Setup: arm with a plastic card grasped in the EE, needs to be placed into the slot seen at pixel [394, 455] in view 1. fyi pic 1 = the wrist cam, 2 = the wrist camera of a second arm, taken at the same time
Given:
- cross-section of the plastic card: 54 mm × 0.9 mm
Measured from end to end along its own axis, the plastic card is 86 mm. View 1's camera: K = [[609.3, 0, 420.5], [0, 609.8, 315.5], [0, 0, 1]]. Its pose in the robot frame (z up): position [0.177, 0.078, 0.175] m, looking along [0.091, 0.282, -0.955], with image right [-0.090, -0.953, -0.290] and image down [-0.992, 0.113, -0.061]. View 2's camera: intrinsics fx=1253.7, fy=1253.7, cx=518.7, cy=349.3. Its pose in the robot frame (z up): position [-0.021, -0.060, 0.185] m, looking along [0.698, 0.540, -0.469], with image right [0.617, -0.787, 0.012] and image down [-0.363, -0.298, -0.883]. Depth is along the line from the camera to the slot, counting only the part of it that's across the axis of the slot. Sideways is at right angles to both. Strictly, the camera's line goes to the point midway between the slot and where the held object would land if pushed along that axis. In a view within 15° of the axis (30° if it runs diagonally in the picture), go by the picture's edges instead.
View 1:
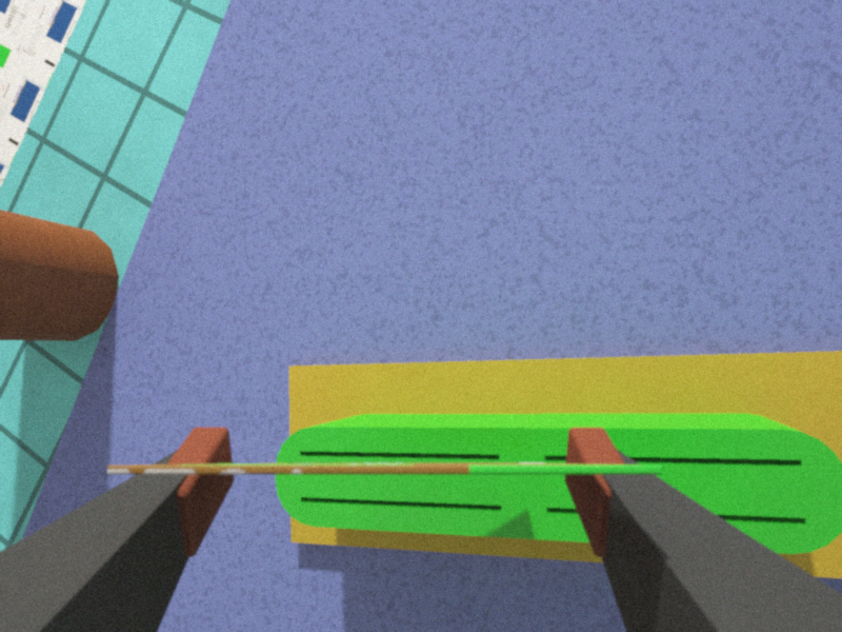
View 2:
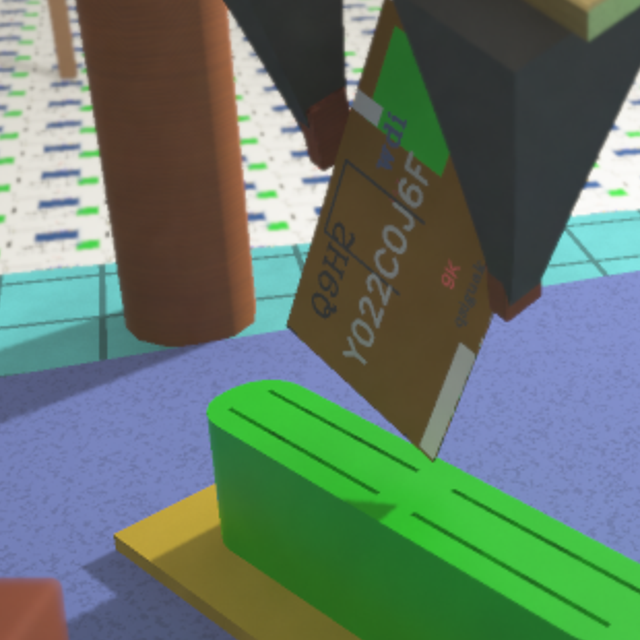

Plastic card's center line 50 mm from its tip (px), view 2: (420, 209)

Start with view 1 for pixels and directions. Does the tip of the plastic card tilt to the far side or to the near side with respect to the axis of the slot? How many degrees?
Far side, 19°

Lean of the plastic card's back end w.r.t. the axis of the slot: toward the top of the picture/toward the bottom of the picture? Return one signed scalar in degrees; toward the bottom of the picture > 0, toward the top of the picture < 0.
-1

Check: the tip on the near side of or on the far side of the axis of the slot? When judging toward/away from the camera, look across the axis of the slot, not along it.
Near side

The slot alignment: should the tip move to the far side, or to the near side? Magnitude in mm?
Far side, 6.6 mm
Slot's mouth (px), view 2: (339, 428)
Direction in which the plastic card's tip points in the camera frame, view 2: [-0.33, 0.79, 0.51]
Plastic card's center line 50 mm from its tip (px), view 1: (398, 466)
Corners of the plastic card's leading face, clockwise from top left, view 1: (296, 462), (515, 462), (515, 466), (296, 466)
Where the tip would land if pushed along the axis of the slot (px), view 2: (360, 439)
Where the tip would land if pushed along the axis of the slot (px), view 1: (422, 455)
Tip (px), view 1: (405, 464)
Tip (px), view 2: (357, 391)
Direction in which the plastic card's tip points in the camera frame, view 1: [0.00, 0.23, 0.97]
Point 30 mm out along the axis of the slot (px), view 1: (348, 477)
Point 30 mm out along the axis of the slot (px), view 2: (332, 317)
